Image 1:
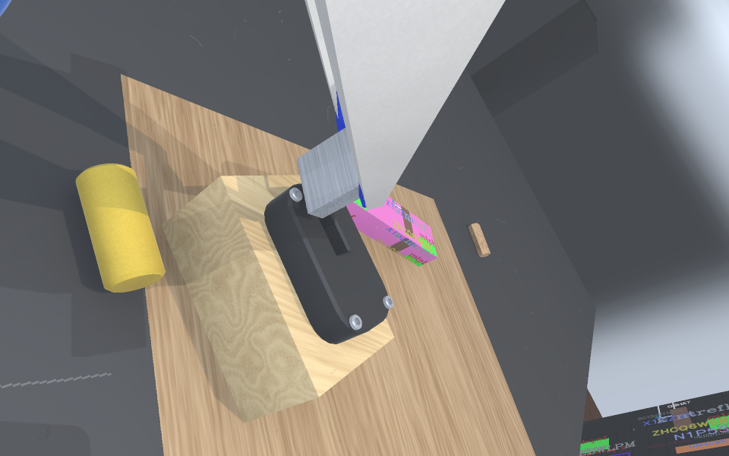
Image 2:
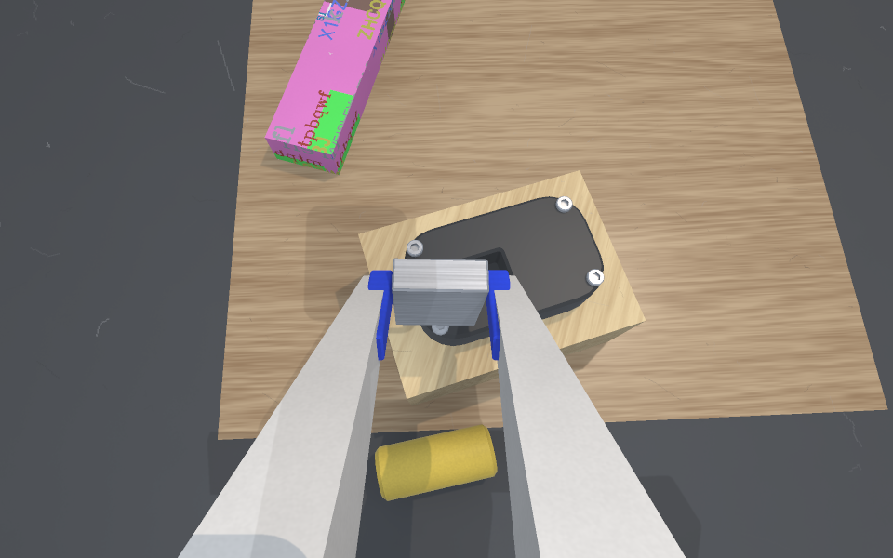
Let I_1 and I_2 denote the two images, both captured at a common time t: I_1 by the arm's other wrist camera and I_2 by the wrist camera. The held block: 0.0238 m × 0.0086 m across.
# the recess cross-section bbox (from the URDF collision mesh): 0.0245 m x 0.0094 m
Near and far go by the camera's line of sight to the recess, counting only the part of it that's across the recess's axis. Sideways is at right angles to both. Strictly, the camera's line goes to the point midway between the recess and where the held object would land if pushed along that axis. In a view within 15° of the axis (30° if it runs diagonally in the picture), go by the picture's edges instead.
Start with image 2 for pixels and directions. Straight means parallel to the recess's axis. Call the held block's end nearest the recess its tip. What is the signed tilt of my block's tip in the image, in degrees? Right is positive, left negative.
-2°
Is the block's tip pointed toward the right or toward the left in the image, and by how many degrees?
Toward the left, 2°
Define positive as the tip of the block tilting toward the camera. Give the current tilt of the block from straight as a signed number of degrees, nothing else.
3
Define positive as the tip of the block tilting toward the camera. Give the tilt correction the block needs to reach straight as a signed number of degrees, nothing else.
-3
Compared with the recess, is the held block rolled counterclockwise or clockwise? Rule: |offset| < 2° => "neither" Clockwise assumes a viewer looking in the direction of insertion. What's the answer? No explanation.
clockwise
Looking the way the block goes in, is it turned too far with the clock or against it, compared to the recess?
With it
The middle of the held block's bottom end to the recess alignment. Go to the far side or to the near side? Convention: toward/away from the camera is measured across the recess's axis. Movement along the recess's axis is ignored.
far side
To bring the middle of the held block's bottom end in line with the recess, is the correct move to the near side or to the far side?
far side
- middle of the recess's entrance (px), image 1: (330, 225)
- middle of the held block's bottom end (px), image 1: (308, 188)
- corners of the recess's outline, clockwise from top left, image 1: (310, 198), (324, 197), (350, 251), (337, 255)
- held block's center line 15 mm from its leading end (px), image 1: (339, 170)
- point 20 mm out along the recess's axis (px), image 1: (369, 201)
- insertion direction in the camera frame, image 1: [-0.76, 0.44, 0.48]
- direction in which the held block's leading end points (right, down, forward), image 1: [-0.80, 0.39, 0.45]
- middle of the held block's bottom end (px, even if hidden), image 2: (435, 311)
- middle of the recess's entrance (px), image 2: (469, 273)
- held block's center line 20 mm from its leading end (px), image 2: (438, 290)
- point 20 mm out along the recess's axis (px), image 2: (474, 252)
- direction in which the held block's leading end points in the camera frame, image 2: [-0.06, 0.34, 0.94]
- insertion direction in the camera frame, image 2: [-0.02, 0.29, 0.96]
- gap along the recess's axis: 4.4 mm
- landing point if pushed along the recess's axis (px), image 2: (435, 315)
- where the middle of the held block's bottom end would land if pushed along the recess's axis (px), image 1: (300, 194)
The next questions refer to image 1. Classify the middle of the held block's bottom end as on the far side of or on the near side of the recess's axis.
near side
